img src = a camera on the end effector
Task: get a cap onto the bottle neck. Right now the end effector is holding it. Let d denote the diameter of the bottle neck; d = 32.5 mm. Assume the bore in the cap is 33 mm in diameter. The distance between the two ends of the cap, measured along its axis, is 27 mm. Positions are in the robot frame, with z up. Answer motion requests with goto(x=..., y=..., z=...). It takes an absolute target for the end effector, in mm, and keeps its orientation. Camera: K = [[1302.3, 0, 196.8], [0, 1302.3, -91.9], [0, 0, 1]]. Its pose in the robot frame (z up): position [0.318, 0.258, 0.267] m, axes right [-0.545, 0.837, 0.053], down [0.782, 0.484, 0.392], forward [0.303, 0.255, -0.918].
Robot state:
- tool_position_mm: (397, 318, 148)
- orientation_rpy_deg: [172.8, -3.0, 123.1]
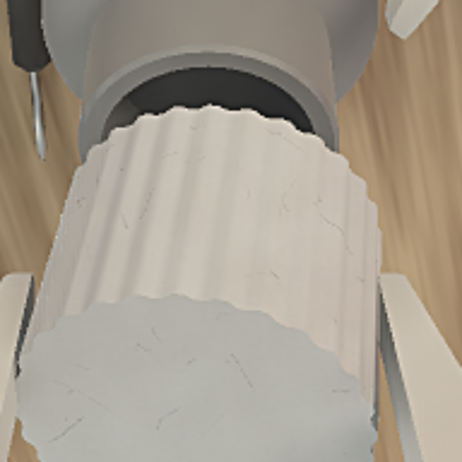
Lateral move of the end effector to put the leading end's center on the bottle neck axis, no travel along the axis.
goto(x=395, y=314, z=149)
